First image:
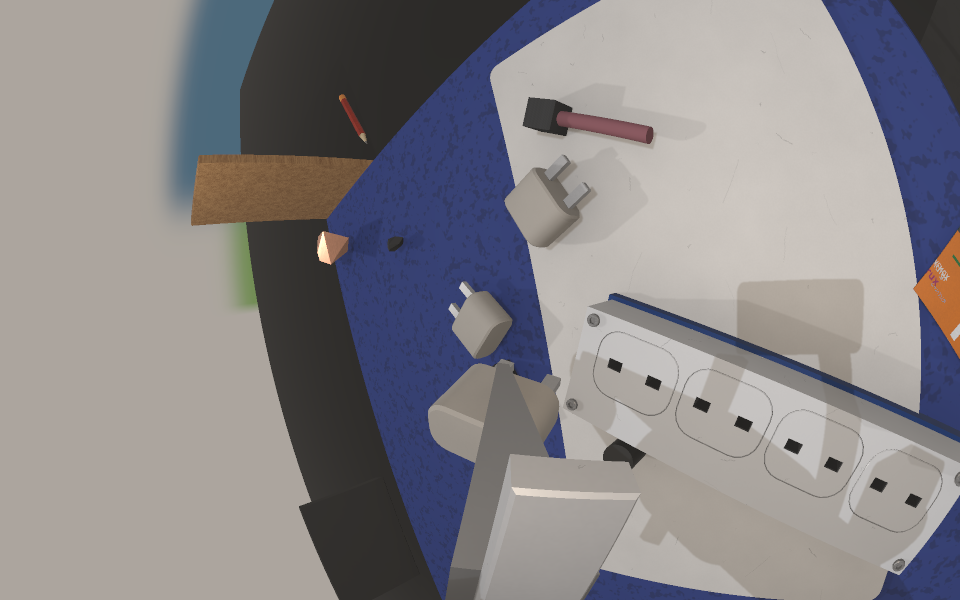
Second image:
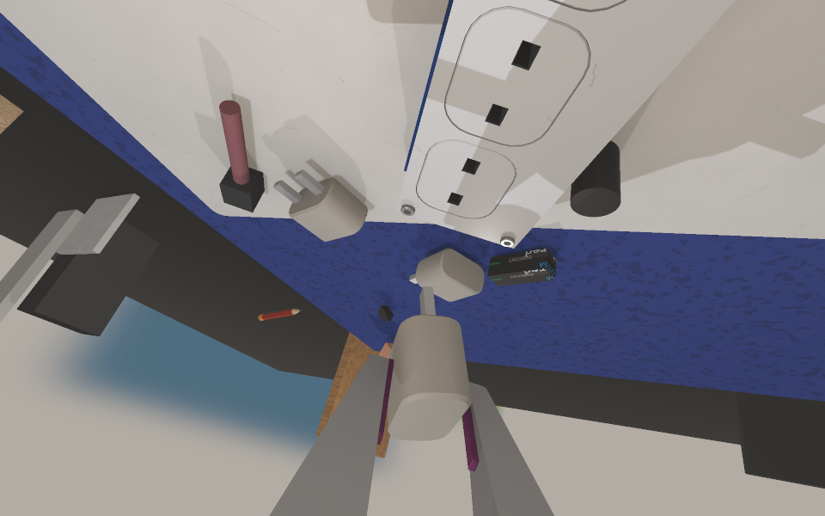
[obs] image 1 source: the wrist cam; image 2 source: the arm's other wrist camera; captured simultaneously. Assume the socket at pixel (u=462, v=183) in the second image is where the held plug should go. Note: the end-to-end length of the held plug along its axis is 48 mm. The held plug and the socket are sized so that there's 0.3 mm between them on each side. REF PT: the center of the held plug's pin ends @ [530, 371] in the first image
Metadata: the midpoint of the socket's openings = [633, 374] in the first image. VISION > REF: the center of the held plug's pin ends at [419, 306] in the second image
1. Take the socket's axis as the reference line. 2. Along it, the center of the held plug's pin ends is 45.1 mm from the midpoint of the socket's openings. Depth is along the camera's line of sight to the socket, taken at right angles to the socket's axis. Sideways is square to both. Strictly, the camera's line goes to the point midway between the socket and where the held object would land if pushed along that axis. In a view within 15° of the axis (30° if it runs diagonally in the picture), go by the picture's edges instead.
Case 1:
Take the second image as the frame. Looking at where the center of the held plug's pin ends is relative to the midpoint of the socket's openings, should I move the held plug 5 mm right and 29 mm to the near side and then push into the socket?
No. Tilt the held plug's rear end 14.7 degrees left and 14.7 degrees to the far side, pivoting on its tip. Then make that move, and guide it straight in.
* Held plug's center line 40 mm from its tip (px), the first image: [484, 429]
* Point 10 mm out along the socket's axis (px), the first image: [625, 379]
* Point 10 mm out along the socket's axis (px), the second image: [458, 202]
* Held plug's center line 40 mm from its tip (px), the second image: [426, 398]
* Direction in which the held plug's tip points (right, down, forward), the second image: [-0.04, -0.74, 0.68]
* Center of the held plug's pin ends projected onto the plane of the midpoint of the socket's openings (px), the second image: [441, 220]
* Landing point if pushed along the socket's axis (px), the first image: [584, 348]
